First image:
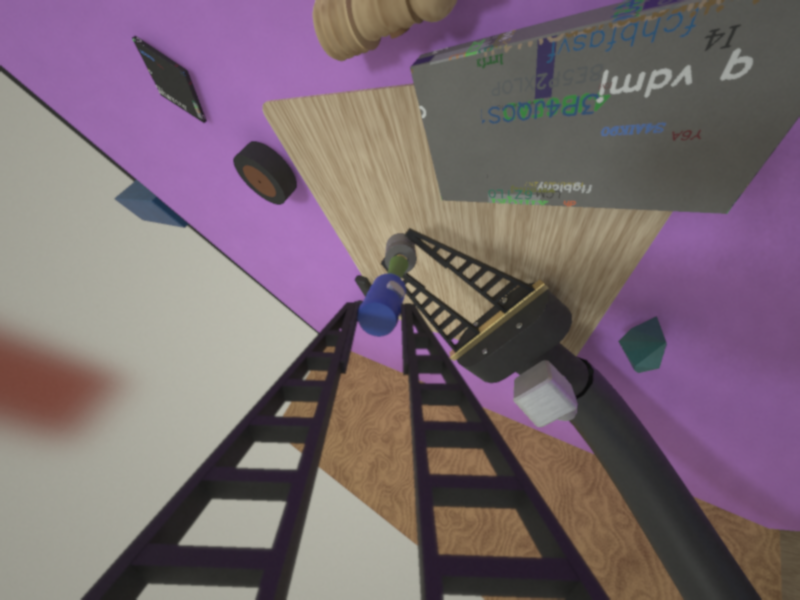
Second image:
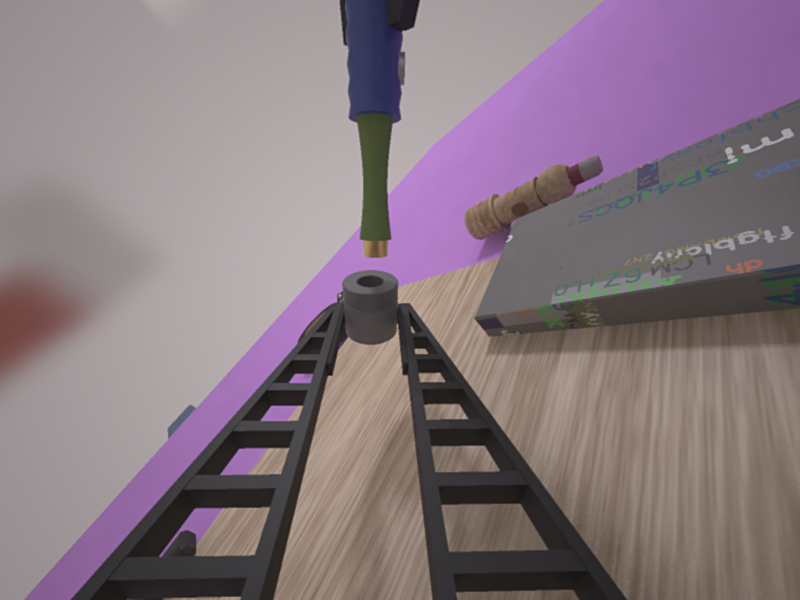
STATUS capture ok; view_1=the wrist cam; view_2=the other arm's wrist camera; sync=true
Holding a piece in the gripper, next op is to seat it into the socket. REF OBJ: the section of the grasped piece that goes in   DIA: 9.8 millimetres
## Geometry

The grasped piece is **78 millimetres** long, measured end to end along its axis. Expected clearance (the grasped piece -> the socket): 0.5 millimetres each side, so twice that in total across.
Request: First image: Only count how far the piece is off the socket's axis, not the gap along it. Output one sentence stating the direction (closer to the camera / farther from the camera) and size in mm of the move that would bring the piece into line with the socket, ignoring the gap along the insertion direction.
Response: Move it 3 mm farther from the camera.
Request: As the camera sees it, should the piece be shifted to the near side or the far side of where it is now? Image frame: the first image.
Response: the far side
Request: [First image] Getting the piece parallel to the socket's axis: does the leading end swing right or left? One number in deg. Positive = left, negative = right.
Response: 8
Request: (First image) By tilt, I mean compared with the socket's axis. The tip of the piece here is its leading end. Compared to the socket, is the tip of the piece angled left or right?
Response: Right.
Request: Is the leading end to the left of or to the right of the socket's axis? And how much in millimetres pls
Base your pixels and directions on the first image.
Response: left, 1 mm
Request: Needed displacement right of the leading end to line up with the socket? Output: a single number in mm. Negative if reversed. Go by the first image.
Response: 1
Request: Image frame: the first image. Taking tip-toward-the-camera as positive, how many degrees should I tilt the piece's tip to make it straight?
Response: 7 degrees
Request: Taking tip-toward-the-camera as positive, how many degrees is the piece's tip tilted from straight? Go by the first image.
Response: -7 degrees
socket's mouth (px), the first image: x=400, y=259
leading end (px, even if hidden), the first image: x=400, y=261
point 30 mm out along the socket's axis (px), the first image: x=401, y=280
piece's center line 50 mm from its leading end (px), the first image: x=387, y=292
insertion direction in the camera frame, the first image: [0.03, -0.55, 0.84]
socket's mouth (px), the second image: x=370, y=280
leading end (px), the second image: x=375, y=255
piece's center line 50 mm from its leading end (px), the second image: x=374, y=105
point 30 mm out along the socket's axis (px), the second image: x=368, y=202
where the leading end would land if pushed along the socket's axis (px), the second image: x=376, y=278
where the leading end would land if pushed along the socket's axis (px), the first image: x=399, y=255
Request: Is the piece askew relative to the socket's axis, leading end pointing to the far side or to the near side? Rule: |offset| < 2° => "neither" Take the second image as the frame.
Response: near side
